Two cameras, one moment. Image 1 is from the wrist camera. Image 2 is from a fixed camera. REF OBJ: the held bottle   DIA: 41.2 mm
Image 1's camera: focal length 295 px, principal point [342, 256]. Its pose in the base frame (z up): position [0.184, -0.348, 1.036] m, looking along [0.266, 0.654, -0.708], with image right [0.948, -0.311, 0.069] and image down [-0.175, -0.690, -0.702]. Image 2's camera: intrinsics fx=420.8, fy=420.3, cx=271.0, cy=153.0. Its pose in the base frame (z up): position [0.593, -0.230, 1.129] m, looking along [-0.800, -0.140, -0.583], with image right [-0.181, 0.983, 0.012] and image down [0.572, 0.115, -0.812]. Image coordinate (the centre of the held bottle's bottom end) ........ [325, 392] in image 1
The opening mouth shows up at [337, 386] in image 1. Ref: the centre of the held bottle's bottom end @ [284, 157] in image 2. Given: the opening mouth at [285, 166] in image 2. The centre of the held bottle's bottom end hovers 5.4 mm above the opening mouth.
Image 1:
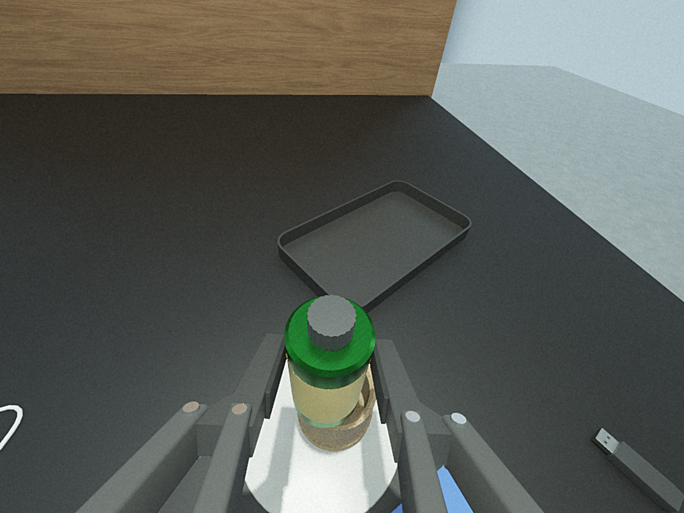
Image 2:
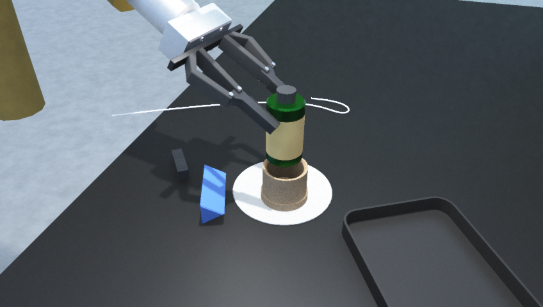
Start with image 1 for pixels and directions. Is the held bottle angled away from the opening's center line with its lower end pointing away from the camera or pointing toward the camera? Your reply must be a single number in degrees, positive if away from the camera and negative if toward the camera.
0.0
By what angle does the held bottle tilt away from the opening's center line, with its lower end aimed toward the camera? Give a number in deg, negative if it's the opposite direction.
0.0
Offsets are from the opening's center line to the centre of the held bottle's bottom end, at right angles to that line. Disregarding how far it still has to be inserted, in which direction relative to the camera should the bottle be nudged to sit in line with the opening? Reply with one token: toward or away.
away
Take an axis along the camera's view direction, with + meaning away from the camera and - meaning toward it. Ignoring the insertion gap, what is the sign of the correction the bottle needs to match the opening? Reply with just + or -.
+
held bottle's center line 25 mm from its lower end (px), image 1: [327, 375]
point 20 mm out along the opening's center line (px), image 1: [339, 373]
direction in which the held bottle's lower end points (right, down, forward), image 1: [-0.07, 0.70, 0.71]
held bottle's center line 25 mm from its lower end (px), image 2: [284, 139]
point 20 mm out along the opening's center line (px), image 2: [285, 151]
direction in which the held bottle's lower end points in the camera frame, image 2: [-0.01, 0.81, 0.58]
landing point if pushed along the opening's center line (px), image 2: [283, 161]
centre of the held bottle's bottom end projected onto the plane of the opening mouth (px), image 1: [325, 395]
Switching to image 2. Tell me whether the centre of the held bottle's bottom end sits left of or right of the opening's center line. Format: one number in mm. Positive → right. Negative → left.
-1.9
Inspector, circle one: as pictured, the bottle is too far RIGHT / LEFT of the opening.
Left
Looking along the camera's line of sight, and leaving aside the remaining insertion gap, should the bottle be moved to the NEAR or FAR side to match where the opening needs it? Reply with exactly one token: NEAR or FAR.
NEAR
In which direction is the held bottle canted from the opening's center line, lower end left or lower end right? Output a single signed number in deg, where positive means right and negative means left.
0.0
